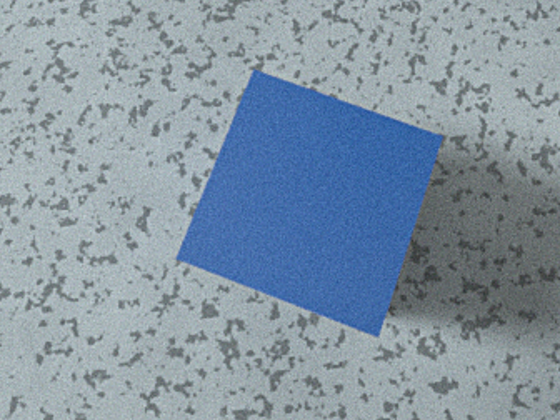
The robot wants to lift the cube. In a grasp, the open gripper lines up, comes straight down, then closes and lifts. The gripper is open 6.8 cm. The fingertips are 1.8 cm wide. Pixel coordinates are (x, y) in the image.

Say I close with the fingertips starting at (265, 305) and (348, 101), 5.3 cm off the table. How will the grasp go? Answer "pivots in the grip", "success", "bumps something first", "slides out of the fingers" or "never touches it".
success
